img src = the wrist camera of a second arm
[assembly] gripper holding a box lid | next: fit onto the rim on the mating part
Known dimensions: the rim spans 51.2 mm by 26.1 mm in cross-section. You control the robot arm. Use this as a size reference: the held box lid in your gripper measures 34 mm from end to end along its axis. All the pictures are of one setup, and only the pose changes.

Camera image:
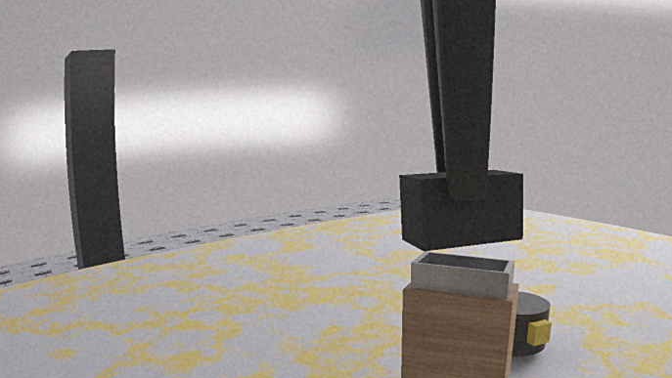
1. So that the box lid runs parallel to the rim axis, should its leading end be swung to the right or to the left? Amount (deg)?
4° left

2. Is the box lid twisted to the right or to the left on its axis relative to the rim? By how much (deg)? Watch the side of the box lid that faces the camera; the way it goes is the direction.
38° right
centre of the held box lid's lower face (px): (462, 239)
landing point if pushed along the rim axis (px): (460, 264)
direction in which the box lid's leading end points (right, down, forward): [0.04, 0.96, 0.29]

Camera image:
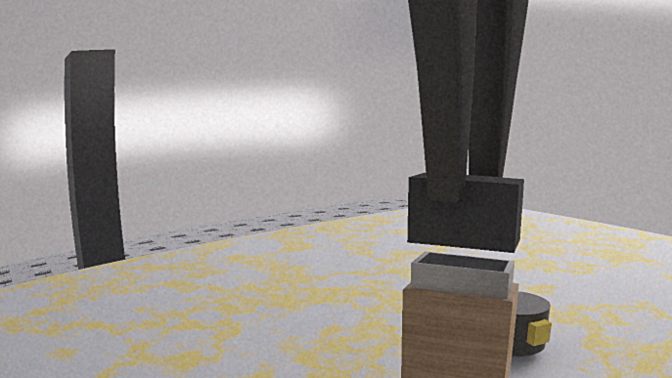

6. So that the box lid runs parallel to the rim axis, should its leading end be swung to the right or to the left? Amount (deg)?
0°

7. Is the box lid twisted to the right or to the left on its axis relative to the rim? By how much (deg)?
0°
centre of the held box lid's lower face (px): (465, 241)
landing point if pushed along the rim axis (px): (464, 261)
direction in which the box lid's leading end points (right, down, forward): [-0.02, 0.95, 0.30]

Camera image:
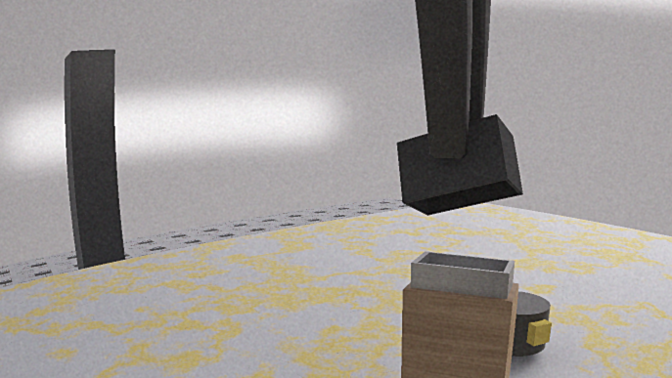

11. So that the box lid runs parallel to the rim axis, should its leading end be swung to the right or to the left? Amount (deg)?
10° left

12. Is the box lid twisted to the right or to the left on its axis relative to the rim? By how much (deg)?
8° left
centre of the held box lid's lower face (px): (464, 198)
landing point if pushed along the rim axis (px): (460, 264)
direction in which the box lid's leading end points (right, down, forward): [0.10, 0.98, -0.15]

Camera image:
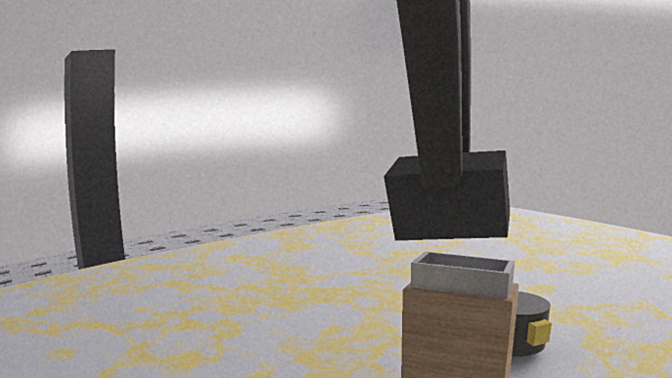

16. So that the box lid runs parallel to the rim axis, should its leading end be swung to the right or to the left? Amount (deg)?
8° left

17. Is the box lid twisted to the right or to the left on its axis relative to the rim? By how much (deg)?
4° right
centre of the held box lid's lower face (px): (454, 226)
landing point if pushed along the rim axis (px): (452, 265)
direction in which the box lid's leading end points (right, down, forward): [0.14, 0.85, 0.50]

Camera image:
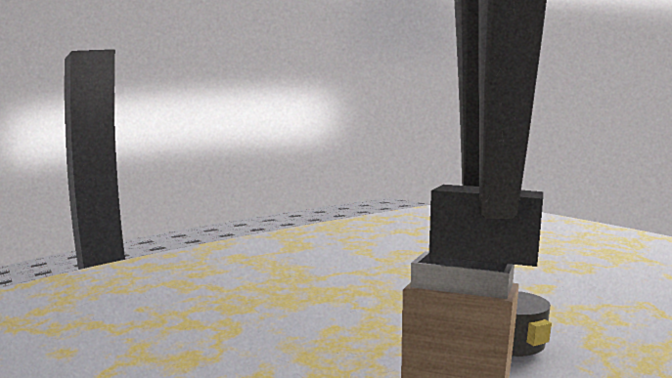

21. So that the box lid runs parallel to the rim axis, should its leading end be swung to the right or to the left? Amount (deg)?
0°

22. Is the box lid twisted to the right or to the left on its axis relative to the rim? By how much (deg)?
2° right
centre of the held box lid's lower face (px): (485, 254)
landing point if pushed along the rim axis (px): (485, 263)
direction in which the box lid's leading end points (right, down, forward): [-0.03, 0.95, 0.30]

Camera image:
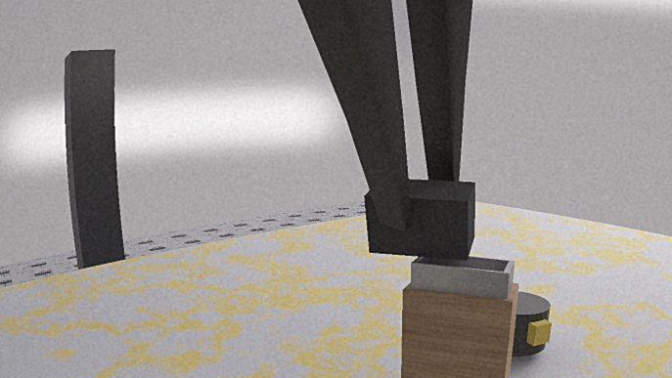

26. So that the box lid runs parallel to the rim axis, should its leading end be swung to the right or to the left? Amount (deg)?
3° left

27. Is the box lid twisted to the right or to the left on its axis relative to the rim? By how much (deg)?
4° right
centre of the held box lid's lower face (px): (423, 244)
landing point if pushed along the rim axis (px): (423, 251)
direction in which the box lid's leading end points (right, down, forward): [0.04, 0.86, 0.51]

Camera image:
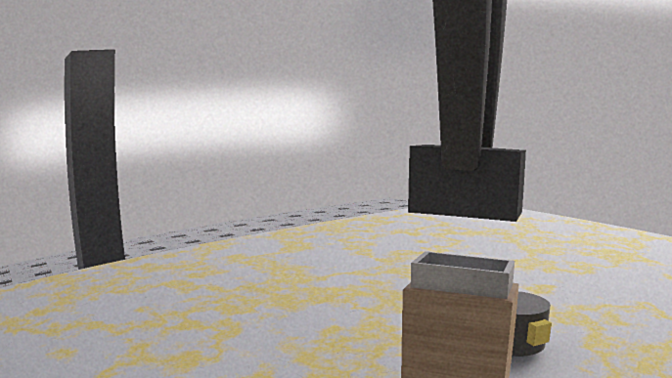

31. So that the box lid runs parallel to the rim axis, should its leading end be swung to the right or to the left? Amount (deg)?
0°

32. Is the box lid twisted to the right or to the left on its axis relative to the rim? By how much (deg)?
0°
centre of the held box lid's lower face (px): (467, 212)
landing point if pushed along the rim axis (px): (464, 261)
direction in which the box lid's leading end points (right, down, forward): [-0.03, 0.95, 0.30]

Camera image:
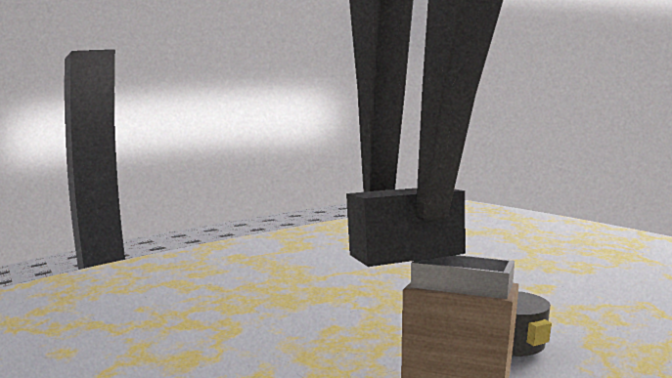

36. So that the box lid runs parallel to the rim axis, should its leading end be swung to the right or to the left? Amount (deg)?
3° left

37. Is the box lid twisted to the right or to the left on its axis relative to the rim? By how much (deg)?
42° right
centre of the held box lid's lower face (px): (407, 254)
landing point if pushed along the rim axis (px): (406, 258)
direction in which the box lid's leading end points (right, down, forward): [0.03, 0.96, 0.28]
